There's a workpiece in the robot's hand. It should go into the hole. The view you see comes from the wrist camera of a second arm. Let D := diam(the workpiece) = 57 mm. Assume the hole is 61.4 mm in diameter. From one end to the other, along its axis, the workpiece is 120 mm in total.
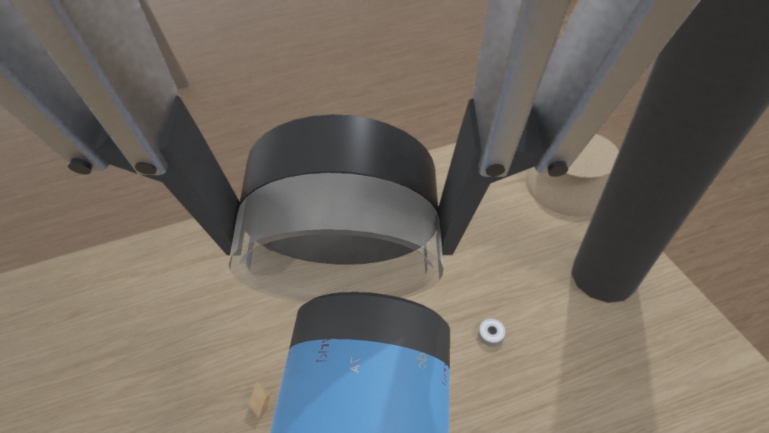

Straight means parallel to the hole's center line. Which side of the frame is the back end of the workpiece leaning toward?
Left
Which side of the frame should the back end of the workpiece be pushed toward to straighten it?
Right
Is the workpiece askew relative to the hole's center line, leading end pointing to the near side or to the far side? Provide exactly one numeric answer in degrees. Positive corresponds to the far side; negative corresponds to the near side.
5
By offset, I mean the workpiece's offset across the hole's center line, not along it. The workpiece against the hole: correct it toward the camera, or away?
toward the camera
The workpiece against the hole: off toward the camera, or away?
away
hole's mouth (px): [338, 275]
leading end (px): [373, 320]
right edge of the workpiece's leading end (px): [443, 329]
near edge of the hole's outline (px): [335, 237]
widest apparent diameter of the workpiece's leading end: 141 px
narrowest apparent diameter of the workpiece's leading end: 48 px
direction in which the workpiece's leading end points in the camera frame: [0.10, -0.83, 0.55]
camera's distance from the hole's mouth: 14.5 cm
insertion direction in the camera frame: [-0.01, -0.88, 0.47]
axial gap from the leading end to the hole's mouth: 10.1 mm
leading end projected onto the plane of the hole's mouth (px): [373, 294]
